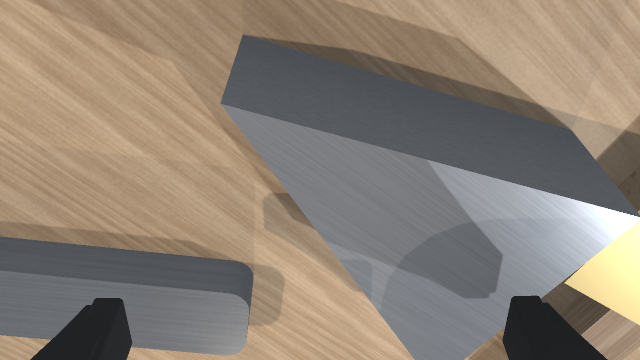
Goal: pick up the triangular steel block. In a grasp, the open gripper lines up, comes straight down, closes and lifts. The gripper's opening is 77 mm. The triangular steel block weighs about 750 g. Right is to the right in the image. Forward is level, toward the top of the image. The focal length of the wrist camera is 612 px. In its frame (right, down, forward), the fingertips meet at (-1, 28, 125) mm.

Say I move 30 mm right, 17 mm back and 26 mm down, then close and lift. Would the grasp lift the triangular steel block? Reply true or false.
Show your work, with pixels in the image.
Open fingertips: (285, 297) and (588, 295)
Their height above the table: 22 mm
Way in: clear.
The fingers overlap it by 18 mm from their tips.
They meet a corner or a slope.
That's too steep for friction to hold.
Answer: false

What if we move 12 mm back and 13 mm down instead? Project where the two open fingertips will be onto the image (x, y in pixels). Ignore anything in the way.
(150, 319) and (483, 318)

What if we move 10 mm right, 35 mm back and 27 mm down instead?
(211, 345) and (495, 343)

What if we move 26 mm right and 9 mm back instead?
(258, 353) and (620, 351)
